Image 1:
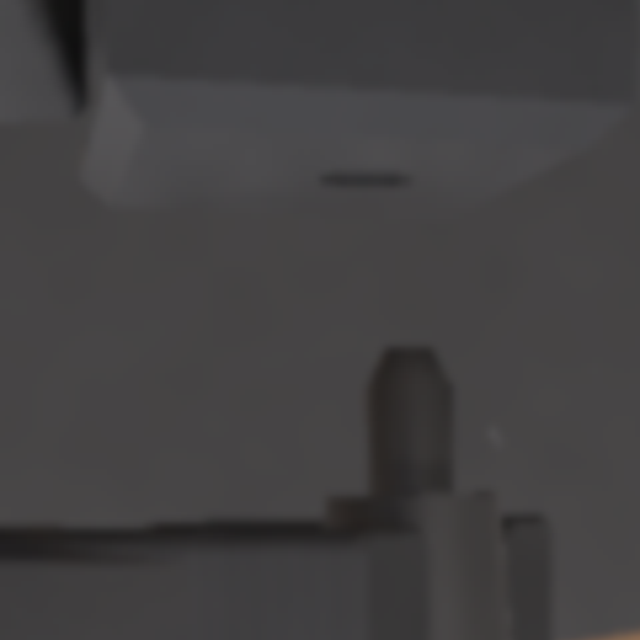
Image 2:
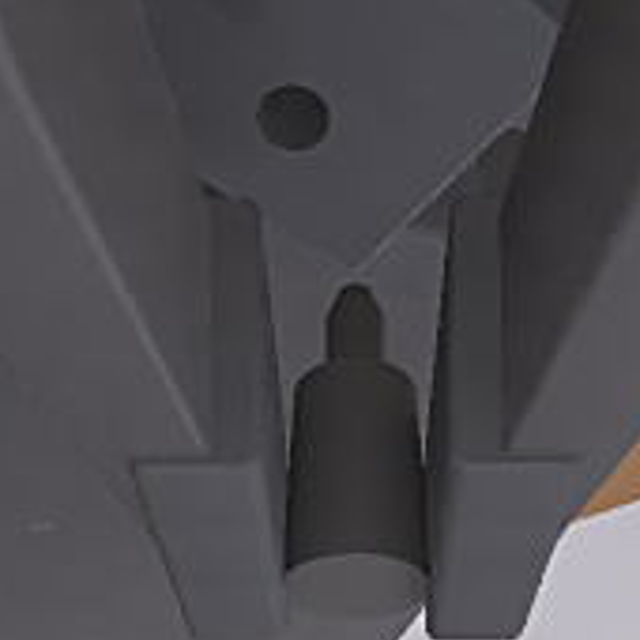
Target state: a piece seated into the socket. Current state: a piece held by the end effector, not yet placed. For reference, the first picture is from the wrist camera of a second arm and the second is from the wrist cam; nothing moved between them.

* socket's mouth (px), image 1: (366, 180)
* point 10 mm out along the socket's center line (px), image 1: (364, 313)
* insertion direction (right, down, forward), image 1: [0.01, -0.98, -0.17]
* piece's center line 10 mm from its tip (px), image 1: (411, 485)
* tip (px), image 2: (355, 295)
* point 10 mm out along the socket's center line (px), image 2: (293, 215)

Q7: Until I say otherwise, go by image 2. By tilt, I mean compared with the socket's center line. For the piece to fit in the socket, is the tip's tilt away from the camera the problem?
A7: No
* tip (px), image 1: (408, 347)
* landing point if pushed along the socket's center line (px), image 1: (411, 161)

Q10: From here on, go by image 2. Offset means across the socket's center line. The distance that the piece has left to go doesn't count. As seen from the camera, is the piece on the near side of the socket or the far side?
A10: far

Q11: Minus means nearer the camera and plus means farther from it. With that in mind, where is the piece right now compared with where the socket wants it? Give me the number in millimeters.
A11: +6 mm
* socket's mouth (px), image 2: (293, 119)
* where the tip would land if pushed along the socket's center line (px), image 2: (355, 174)
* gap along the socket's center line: 13 mm
